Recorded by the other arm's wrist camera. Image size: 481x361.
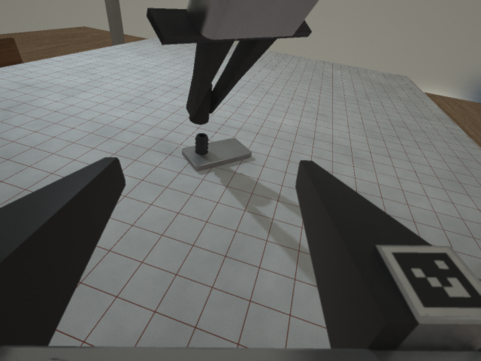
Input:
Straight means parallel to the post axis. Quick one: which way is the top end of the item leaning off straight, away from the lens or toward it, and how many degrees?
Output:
Toward the lens, 8°

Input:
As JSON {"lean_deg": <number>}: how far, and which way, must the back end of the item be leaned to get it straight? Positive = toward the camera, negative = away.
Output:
{"lean_deg": -8}

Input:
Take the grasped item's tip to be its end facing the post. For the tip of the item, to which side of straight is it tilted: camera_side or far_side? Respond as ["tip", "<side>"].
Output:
["tip", "far_side"]

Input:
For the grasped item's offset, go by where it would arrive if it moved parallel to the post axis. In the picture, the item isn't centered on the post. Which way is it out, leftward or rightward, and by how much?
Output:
Leftward, 3.6 mm

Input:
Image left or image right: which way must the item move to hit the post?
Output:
Image right

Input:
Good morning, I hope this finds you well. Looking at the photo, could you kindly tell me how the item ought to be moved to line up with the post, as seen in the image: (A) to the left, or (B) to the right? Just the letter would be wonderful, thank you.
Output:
B
